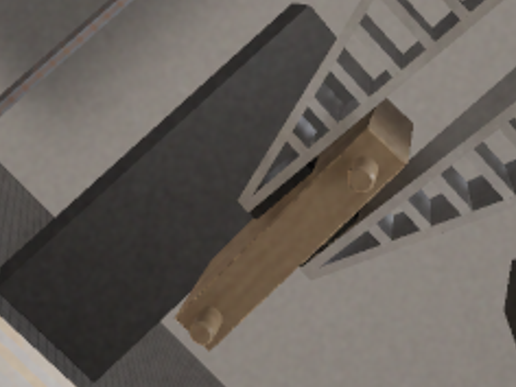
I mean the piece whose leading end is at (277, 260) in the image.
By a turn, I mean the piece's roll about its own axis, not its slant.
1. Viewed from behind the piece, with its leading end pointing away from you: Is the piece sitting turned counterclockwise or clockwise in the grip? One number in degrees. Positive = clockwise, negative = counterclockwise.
4
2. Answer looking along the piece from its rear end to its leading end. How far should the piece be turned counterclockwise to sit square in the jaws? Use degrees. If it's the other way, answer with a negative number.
4
